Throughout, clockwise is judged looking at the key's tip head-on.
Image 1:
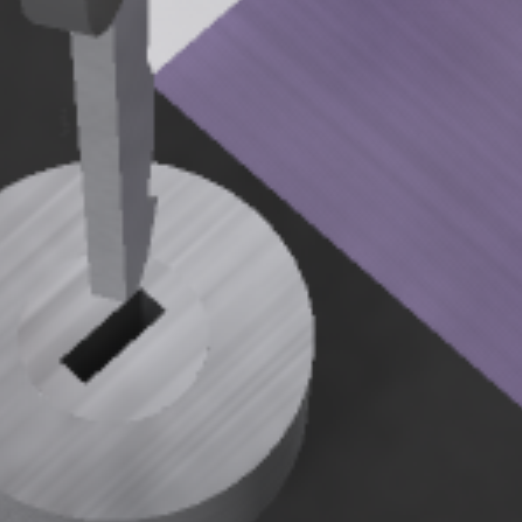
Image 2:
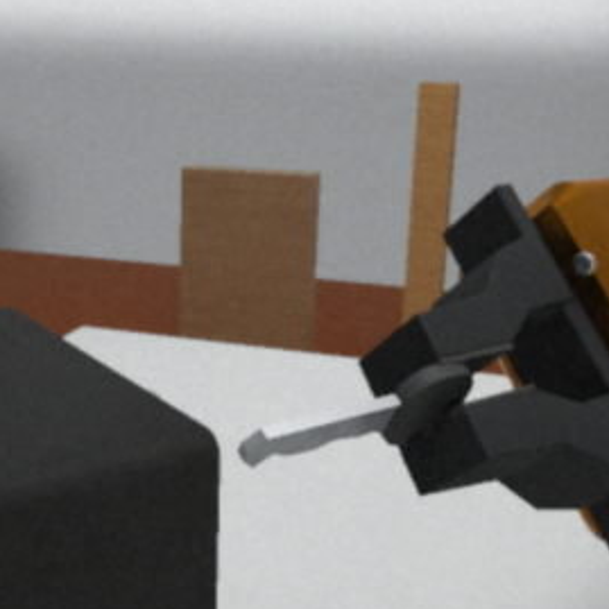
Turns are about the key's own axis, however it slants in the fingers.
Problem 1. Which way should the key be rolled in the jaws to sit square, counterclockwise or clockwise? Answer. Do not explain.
clockwise
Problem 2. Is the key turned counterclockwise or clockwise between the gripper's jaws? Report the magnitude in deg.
counterclockwise, 18 degrees
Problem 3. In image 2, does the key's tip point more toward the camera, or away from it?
toward
